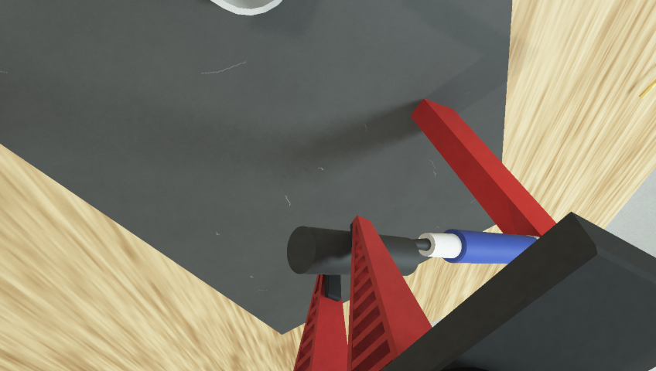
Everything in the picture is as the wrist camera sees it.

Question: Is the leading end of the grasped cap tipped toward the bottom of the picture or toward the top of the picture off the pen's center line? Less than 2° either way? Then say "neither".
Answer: neither
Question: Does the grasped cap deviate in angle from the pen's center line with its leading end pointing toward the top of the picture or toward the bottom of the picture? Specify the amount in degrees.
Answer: 2° down
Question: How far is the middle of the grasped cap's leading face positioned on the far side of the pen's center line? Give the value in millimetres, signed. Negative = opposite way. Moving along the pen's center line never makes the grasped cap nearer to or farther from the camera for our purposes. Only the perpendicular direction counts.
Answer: -1.7
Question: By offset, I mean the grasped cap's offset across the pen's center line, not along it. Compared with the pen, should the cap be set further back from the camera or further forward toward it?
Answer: Further back
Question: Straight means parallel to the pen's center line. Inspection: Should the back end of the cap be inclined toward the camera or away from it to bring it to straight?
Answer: The back end should be inclined 3° away from the camera.
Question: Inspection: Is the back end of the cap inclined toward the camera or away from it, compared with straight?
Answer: The back end is inclined 3° toward the camera.
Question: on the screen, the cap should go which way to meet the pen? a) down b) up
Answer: b
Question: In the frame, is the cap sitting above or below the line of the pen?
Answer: Below
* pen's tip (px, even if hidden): x=407, y=243
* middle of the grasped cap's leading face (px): x=404, y=256
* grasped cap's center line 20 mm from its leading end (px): x=361, y=253
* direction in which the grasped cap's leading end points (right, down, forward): [0.76, 0.15, 0.63]
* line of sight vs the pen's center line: 42°
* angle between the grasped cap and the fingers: 65°
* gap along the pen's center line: 3.2 mm
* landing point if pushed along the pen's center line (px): x=411, y=256
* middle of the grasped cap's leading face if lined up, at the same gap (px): x=401, y=243
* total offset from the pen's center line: 4.6 mm
